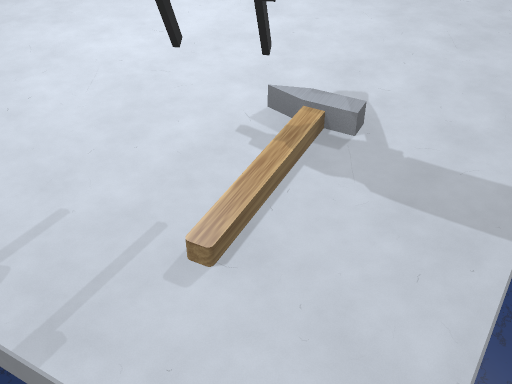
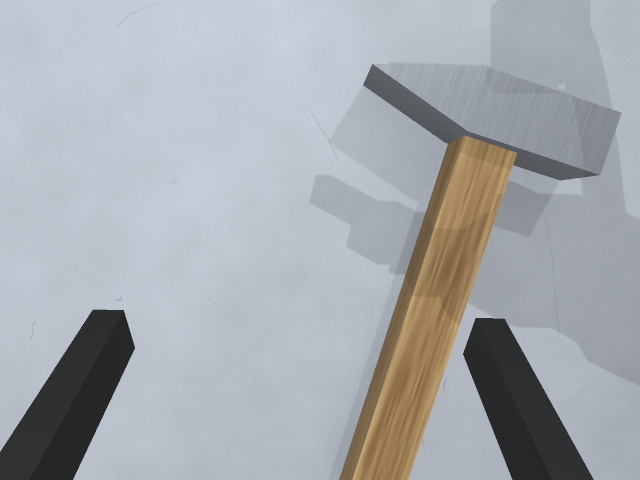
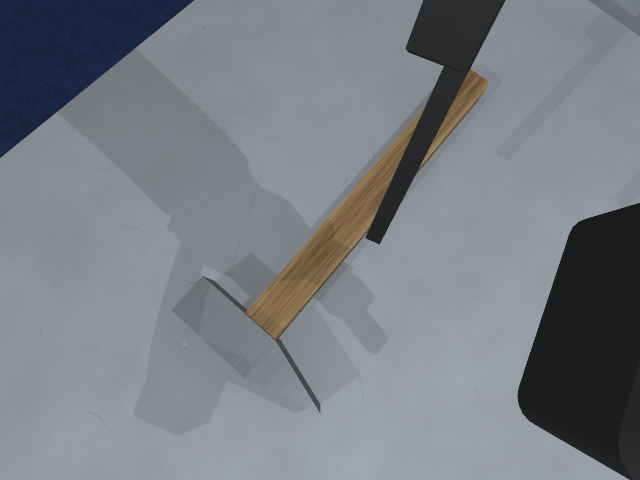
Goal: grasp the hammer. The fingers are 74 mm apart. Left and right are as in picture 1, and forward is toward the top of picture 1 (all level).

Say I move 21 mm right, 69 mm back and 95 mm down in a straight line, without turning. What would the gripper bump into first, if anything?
Nothing
